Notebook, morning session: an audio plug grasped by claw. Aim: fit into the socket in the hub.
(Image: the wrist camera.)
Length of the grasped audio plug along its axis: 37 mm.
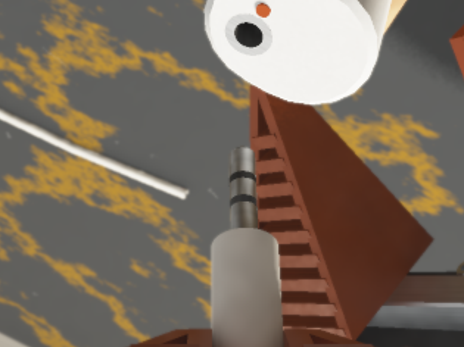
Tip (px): (241, 152)
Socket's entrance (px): (248, 34)
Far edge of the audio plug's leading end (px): (239, 157)
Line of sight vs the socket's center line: 37°
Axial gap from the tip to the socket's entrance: 6.9 mm
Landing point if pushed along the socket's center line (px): (254, 119)
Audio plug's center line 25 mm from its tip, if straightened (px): (185, 297)
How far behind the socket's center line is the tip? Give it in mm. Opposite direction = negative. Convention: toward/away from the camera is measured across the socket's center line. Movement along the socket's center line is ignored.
13.1
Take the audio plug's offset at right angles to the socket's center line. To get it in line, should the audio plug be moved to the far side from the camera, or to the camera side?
To the camera side, 13.1 mm.
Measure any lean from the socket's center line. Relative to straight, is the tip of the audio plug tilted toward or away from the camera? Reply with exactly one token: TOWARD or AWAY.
TOWARD
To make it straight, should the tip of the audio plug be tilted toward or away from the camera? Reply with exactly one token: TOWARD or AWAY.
AWAY
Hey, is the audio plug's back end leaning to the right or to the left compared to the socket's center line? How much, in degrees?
Right, 19°
